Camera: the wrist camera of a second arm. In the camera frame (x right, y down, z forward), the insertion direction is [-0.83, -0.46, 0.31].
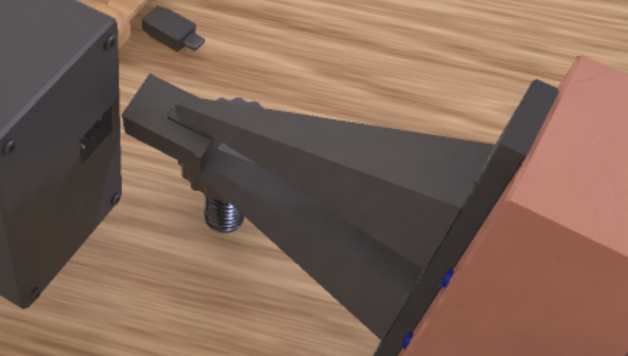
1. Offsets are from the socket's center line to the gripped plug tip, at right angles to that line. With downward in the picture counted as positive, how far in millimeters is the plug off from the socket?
-13.5 mm

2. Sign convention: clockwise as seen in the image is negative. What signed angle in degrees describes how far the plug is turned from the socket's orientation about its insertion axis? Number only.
13

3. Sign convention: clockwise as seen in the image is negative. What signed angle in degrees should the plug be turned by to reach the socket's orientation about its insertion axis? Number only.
-13

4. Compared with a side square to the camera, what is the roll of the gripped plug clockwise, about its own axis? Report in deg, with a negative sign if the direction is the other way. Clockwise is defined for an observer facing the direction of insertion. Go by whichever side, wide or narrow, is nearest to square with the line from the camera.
24

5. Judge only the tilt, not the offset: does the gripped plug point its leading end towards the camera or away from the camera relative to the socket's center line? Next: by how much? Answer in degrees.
4 degrees towards

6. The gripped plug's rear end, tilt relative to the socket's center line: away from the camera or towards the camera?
away

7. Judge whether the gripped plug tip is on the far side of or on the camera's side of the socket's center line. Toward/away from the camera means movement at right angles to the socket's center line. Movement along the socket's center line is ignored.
far side

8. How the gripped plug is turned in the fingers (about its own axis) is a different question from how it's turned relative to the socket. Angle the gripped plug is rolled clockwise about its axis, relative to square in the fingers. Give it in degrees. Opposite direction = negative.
-13
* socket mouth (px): [96, 135]
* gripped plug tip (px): [136, 103]
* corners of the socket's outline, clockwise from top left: [111, 104], [112, 130], [81, 165], [79, 140]
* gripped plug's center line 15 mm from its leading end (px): [180, 125]
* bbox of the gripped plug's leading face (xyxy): [120, 73, 151, 132]
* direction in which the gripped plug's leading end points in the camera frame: [-0.85, -0.47, 0.25]
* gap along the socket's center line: 0.0045 m
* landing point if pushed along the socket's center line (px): [123, 96]
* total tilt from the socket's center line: 4 degrees
